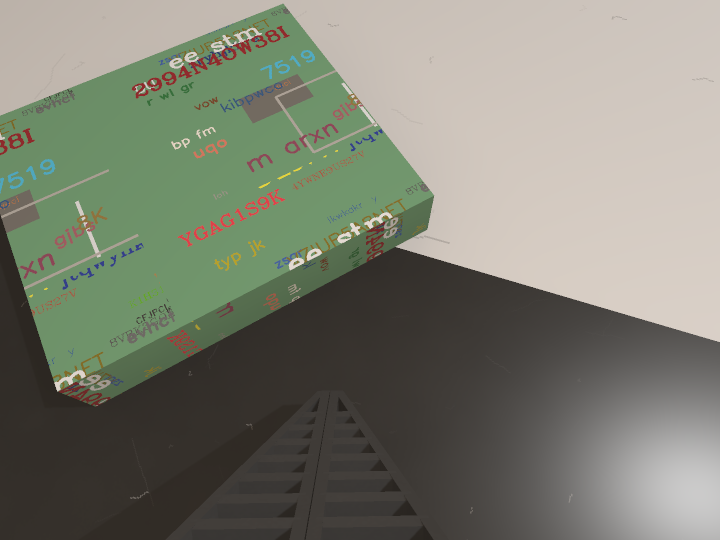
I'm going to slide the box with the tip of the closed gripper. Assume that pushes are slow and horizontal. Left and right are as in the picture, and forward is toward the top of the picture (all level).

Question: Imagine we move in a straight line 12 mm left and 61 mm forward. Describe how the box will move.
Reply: It slides, and turns counterclockwise by about 10° (seen from above).

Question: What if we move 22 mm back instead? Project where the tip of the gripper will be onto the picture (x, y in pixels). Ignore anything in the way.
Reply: (328, 492)
